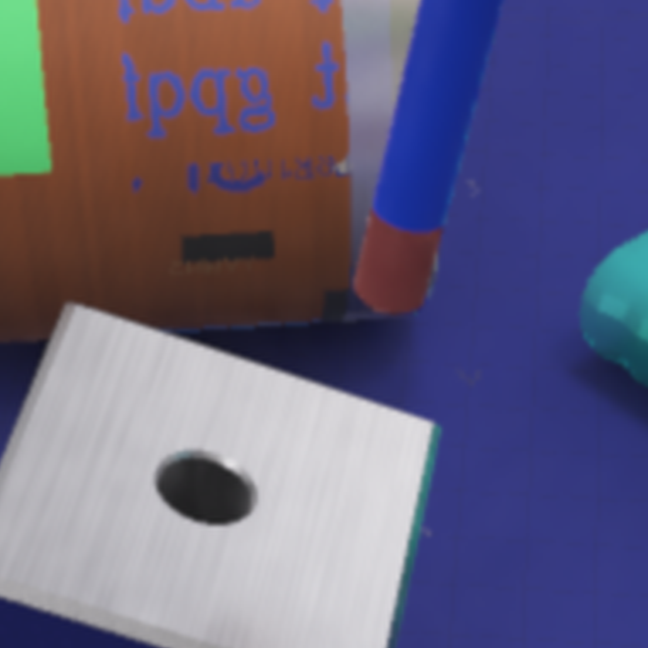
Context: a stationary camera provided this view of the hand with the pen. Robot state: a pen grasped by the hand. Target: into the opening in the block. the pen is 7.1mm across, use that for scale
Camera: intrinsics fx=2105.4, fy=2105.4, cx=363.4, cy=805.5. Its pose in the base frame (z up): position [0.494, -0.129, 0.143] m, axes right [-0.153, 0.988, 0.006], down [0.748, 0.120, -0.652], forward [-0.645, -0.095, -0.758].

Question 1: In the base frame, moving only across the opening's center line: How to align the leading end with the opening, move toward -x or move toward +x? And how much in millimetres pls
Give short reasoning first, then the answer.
Move to the right ≈ -11.3 mm, along [0.03, 0.96, -0.27]
Move away from the viewer ≈ -5.3 mm, along [-1.00, 0.03, -0.01]
x: -11.3 × 0.03 + -5.3 × -1.0 = 5.0 mm
Answer: 5.0 mm +x
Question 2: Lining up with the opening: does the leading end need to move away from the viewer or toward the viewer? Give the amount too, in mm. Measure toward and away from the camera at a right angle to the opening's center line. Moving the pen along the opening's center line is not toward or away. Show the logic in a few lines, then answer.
Leading end at [387, 299], opening at [206, 487]
Gap along the axis ≈ 26.5 mm
Pushed straight in, it lands at [317, 490]
Its miss has a component of 33.6 px away from the viewer
Scale that way ≈ 6.34 px/mm
Offset = 33.6 / 6.34 = 5.3 mm
Answer: 5.3 mm toward
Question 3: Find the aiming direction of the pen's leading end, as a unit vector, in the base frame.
[0.07, -0.19, -0.98]
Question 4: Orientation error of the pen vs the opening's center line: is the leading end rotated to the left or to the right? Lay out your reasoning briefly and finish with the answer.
Leading end at [387, 299]
20 mm back along its center line: [433, 115]
If it were straight, that would be at [449, 128]
The difference has a component of 19.8 px to the left
At about 11.0 px/mm, that's 19.8 / 11.0 = 1.8 mm
Its rear end leans asin(1.8 / 20) = 5° that way, so its leading end points to the right
Answer: right
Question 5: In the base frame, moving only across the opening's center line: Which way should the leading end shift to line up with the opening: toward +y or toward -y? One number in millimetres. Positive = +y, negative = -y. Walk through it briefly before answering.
Move to the right ≈ -11.3 mm, along [0.03, 0.96, -0.27]
Move away from the viewer ≈ -5.3 mm, along [-1.00, 0.03, -0.01]
y: -11.3 × 0.96 + -5.3 × 0.03 = -11.0 mm
Answer: -11.0
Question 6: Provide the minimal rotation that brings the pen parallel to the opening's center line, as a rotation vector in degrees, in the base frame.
[-5, 4, -1]
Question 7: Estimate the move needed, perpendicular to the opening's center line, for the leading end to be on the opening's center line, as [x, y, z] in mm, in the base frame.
[4.9, -11.0, 3.1]
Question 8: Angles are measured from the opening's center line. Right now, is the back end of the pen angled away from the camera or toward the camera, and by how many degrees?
Away from the camera, 4 degrees
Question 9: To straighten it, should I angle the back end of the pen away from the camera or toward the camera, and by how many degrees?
Toward the camera, 4 degrees
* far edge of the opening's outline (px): [217, 457]
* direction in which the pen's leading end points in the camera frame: [-0.20, 0.67, 0.71]
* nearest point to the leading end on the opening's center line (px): [266, 291]
